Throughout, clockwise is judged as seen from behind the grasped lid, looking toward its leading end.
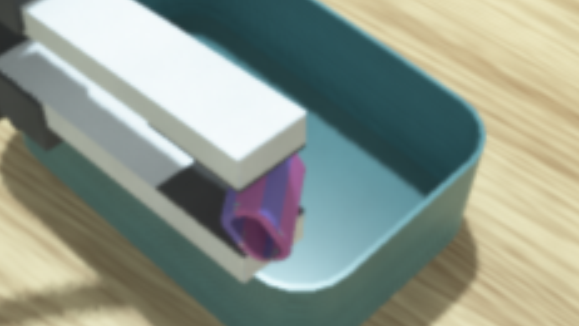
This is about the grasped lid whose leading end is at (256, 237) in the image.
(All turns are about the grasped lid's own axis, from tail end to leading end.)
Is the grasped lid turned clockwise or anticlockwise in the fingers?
clockwise
